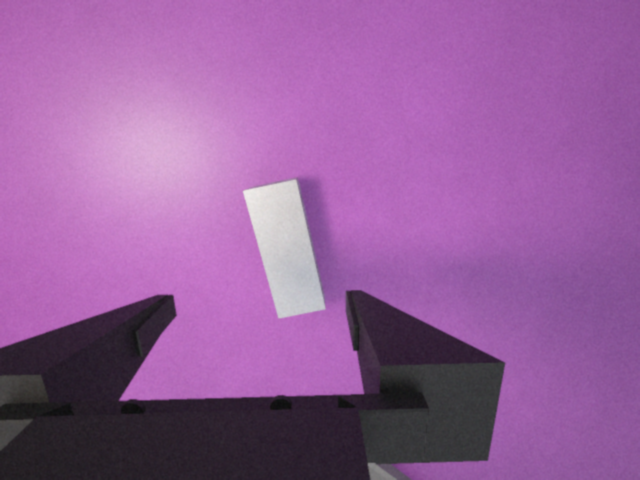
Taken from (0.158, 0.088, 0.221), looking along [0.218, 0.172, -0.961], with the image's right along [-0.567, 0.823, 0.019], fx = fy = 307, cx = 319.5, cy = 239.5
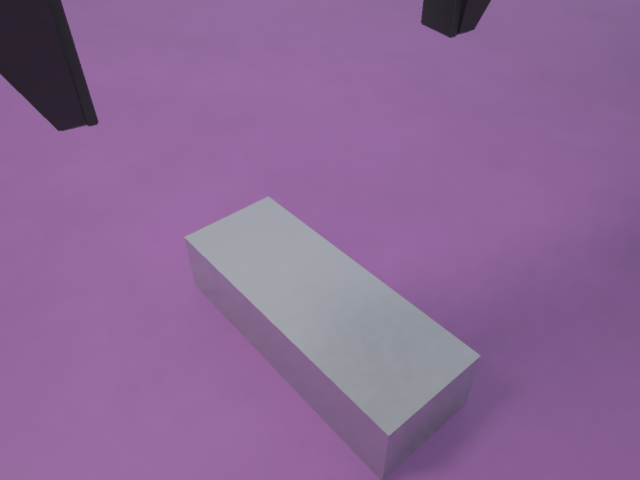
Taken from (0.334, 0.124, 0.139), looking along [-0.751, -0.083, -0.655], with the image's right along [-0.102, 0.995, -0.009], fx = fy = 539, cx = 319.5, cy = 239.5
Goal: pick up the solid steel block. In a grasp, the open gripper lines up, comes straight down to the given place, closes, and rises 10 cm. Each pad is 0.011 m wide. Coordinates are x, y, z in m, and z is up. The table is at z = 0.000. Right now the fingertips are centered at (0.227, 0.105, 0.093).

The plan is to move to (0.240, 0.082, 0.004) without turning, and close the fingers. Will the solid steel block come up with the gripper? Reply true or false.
false

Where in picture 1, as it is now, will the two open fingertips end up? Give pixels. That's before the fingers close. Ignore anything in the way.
(191, 244) and (297, 242)

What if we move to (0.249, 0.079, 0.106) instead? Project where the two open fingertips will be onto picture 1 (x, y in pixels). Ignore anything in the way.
(79, 327) and (266, 323)

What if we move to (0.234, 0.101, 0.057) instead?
(189, 279) and (325, 276)

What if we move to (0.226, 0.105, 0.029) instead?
(218, 256) and (337, 253)

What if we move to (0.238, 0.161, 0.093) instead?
(266, 377) and (422, 373)
